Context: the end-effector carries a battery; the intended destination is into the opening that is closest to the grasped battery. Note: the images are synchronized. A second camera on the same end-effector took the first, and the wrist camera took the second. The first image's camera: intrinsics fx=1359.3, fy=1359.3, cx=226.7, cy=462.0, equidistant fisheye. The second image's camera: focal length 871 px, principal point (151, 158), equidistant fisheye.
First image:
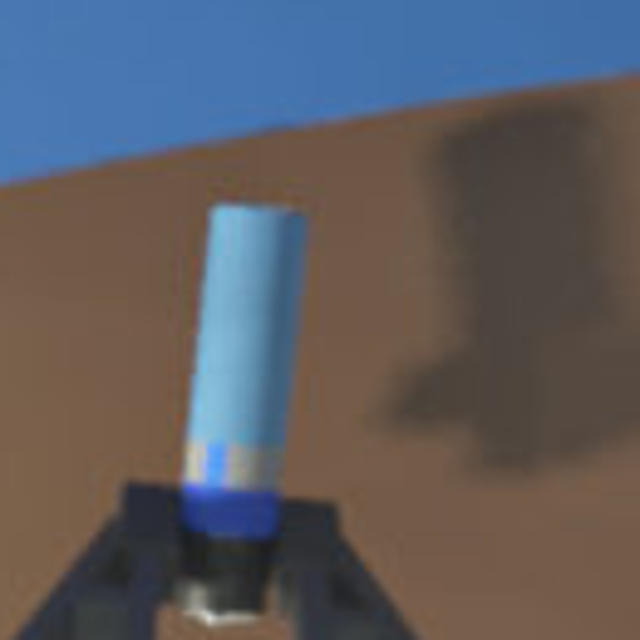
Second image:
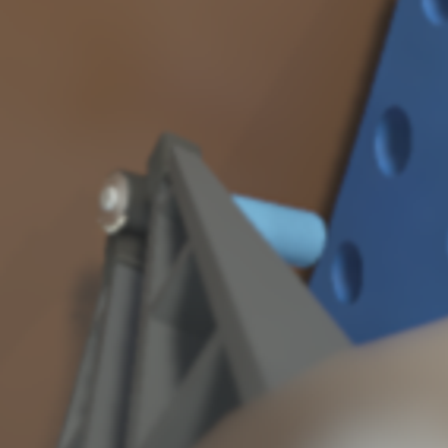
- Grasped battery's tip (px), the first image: (261, 210)
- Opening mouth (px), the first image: (292, 126)
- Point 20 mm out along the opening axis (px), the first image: (325, 311)
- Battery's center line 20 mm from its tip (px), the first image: (242, 393)
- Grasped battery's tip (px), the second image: (307, 240)
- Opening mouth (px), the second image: (347, 273)
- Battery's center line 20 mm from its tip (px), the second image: (226, 223)
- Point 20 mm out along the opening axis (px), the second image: (254, 274)
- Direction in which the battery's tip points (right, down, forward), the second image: [0.84, 0.20, 0.51]
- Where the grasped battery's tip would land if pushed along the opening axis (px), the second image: (345, 240)
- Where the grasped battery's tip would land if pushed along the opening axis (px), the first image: (247, 135)
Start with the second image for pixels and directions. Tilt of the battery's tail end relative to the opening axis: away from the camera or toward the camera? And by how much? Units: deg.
Toward, 17.0°
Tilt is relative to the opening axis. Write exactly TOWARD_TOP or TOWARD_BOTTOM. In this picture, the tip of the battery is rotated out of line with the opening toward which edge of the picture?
TOWARD_BOTTOM
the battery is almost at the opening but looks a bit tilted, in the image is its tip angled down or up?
its tip is angled down.
